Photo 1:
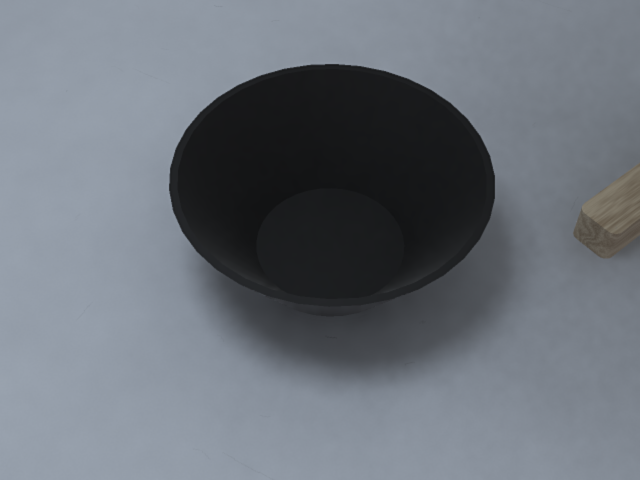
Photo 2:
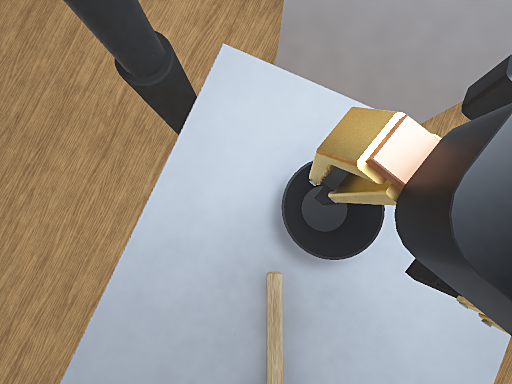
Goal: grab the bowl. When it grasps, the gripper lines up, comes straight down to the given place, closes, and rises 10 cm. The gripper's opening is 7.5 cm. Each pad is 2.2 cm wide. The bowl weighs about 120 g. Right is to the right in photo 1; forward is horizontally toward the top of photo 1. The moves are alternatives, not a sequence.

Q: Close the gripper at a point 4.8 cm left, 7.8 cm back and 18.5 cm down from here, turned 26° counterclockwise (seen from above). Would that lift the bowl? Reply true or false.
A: false

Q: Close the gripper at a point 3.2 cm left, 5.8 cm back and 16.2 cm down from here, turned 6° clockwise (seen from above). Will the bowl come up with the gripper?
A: No

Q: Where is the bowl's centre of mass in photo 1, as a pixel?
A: (331, 217)

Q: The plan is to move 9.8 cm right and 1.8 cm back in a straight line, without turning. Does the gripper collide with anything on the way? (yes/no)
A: no

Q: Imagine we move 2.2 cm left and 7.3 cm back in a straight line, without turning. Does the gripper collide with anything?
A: No
